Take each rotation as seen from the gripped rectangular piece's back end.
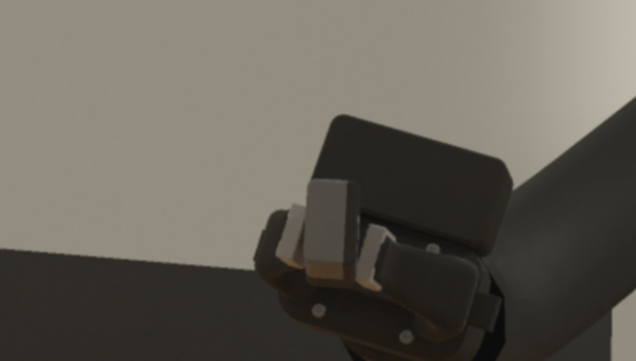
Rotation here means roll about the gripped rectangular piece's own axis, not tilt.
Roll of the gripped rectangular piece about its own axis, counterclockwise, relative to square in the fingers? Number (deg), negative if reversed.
-15
